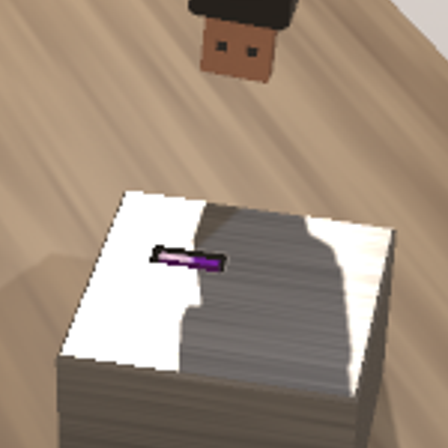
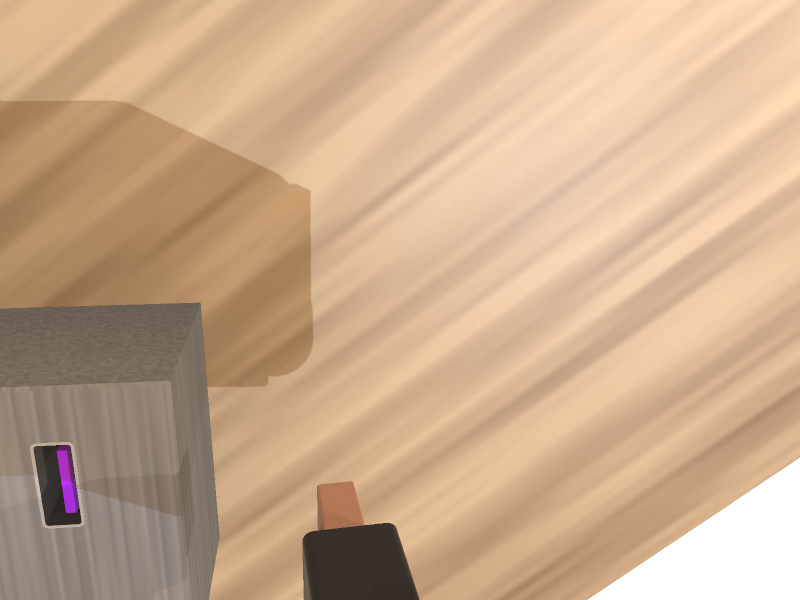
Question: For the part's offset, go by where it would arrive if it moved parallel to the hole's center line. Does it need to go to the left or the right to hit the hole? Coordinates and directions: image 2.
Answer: left

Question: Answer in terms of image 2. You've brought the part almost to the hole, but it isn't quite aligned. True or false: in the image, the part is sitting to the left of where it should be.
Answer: False

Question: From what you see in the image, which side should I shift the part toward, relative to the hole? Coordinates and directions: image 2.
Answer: The left

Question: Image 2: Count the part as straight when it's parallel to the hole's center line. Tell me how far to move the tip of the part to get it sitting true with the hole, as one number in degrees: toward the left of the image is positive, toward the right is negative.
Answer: -6.1°

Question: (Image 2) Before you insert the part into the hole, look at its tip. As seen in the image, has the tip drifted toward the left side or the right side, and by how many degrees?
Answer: The left side, 6.1 degrees
